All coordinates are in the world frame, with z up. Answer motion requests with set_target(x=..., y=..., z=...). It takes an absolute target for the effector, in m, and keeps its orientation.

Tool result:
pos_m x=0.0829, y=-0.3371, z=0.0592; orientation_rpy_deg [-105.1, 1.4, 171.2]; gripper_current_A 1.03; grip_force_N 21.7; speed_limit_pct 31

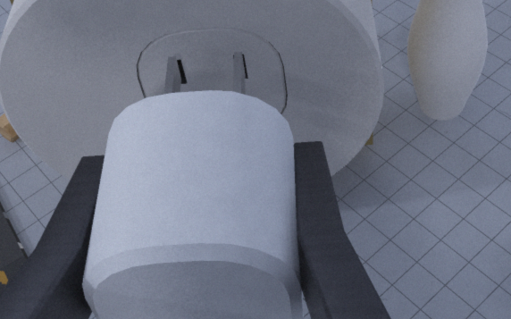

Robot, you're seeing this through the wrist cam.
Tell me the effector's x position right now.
0.0829 m
